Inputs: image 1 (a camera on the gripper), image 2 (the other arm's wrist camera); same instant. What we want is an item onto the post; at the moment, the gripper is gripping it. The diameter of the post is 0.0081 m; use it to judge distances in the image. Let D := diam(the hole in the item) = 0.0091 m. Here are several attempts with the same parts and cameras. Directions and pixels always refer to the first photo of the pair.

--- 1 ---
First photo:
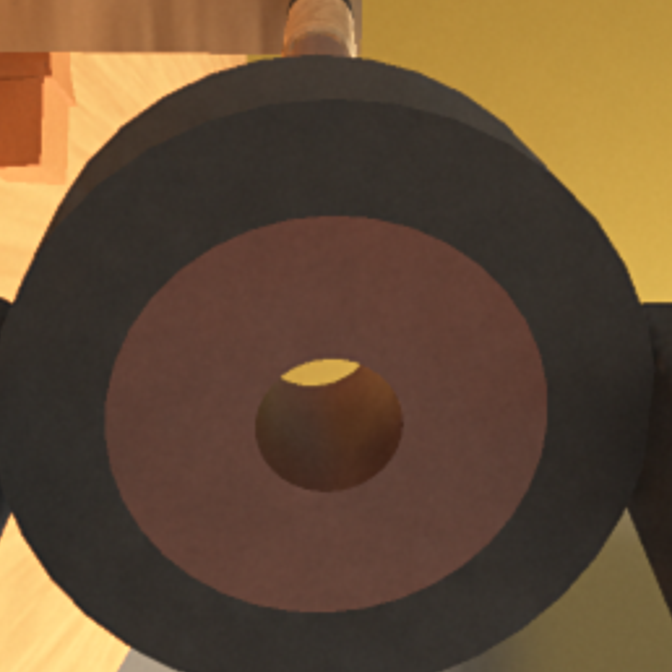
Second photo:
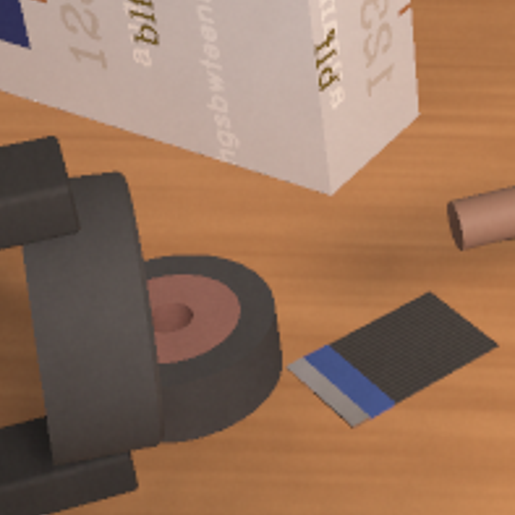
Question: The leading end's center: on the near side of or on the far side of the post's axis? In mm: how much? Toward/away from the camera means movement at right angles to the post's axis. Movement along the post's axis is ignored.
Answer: 2 mm to the far side

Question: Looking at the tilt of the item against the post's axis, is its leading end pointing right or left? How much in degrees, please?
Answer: 4 deg left
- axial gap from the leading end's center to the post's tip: 49 mm

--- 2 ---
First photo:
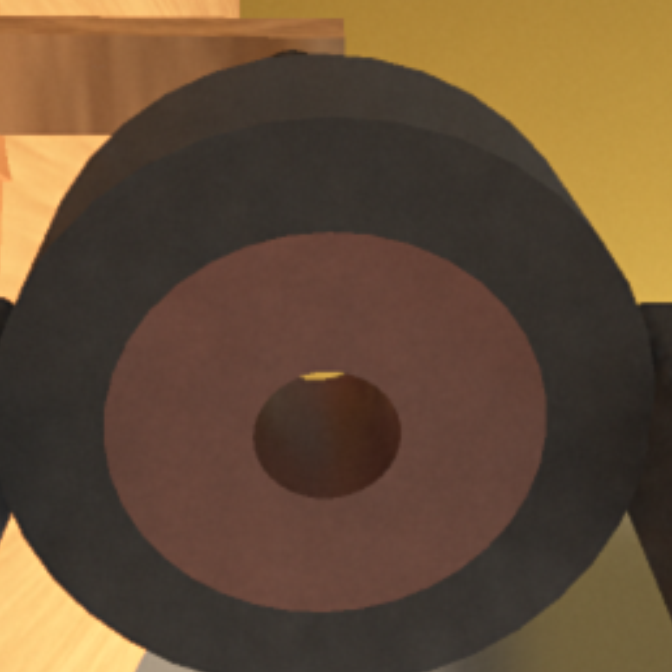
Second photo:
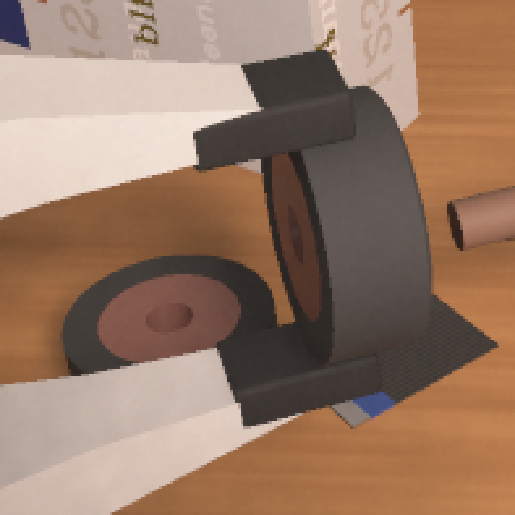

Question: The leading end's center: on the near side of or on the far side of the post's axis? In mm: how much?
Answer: 2 mm to the near side

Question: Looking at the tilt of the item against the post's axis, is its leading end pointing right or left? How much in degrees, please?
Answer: 3 deg left
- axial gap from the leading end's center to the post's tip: 10 mm

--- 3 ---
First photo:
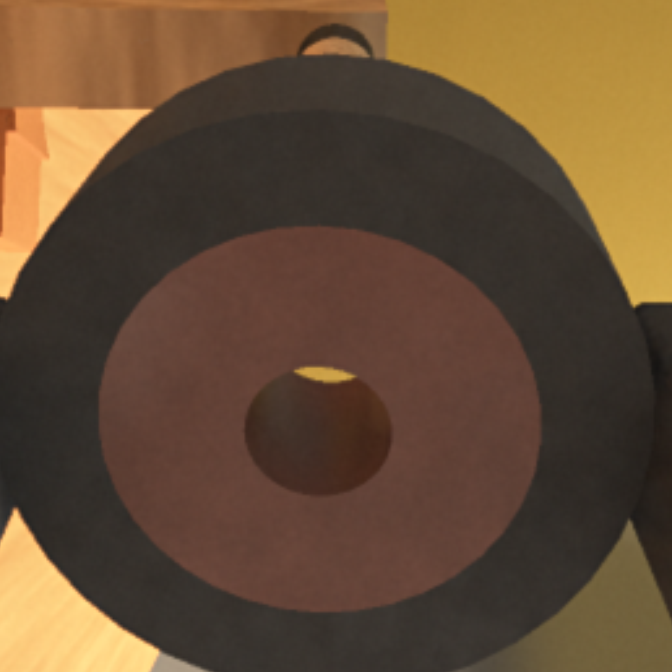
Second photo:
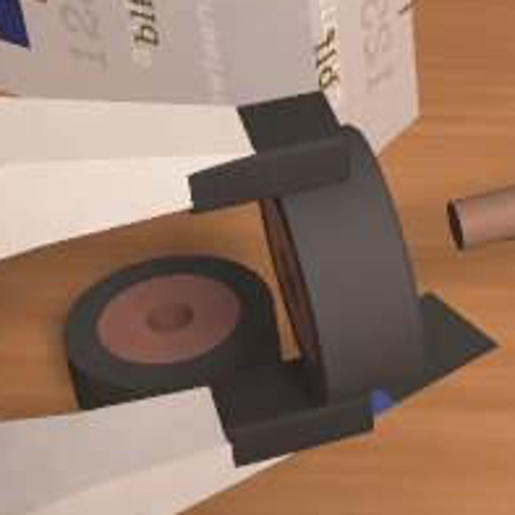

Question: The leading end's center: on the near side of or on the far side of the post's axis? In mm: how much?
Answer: 2 mm to the far side

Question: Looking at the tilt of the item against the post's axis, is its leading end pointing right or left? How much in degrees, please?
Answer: 2 deg right
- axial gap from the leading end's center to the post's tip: 12 mm

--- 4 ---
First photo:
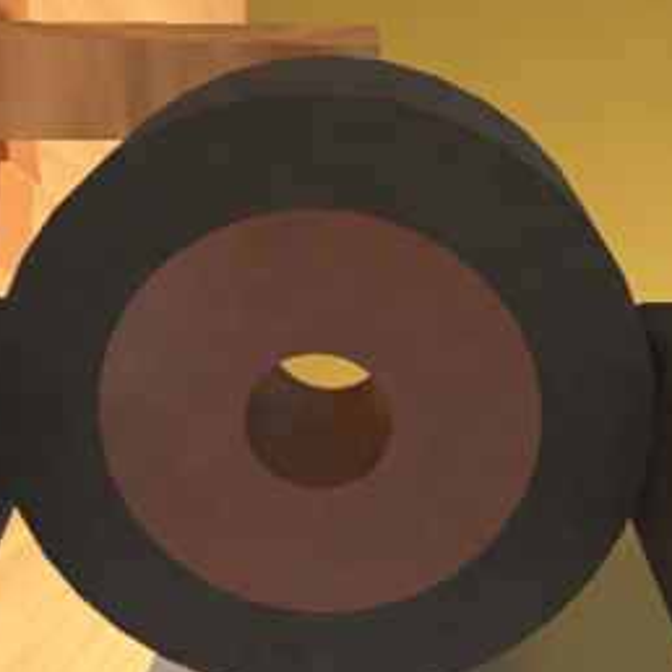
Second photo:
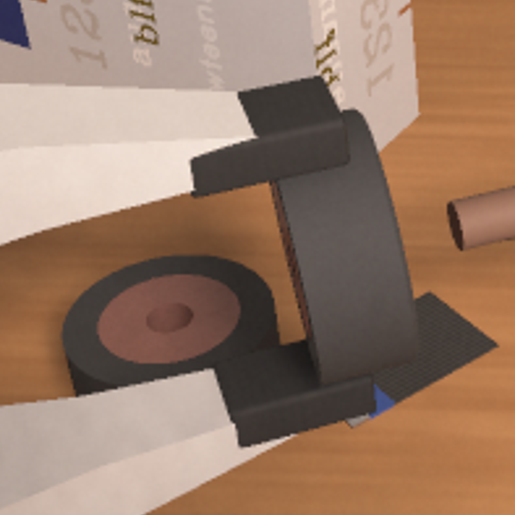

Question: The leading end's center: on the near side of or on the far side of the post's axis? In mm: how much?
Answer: 2 mm to the near side

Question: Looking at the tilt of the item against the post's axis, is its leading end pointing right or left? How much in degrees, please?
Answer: 3 deg right
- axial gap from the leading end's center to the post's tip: 10 mm

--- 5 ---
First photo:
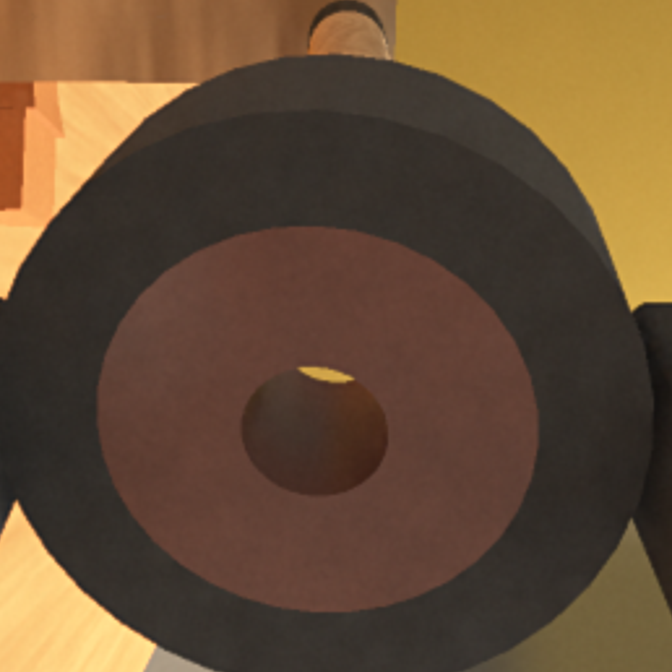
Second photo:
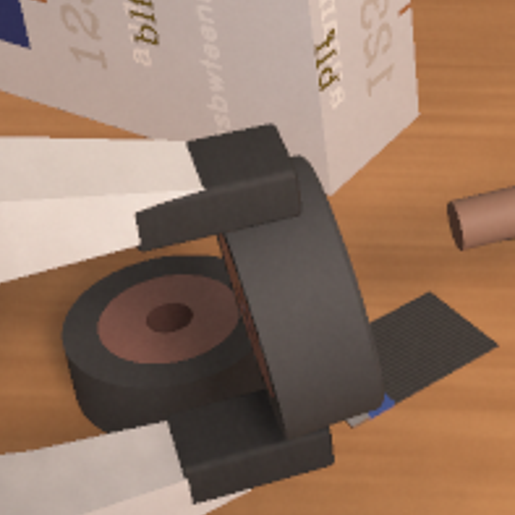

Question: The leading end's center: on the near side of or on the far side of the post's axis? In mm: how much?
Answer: 4 mm to the far side

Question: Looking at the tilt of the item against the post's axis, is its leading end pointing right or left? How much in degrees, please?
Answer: 5 deg right
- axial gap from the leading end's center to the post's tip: 19 mm
